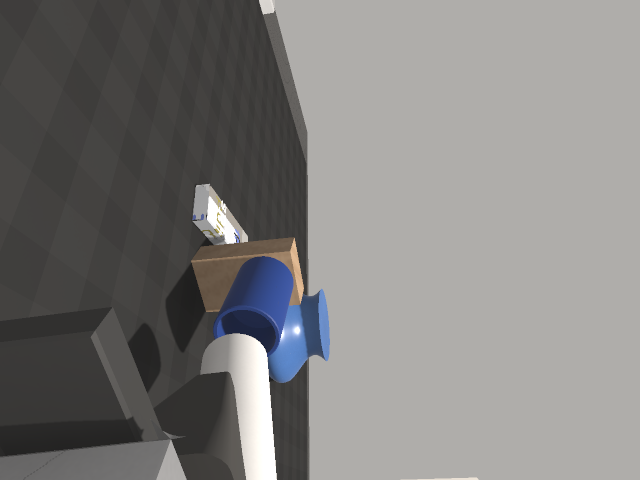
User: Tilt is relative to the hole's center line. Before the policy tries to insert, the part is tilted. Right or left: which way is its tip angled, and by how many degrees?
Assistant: Left, 11 degrees
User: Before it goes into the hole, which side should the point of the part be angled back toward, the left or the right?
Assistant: It should be angled back toward the right.
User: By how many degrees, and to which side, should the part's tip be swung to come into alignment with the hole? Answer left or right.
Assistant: 11 degrees, right
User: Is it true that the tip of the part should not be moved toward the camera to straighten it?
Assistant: No
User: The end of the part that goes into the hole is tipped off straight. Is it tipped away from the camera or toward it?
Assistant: away
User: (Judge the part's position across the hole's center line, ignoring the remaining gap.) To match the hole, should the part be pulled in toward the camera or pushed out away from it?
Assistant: Pushed out
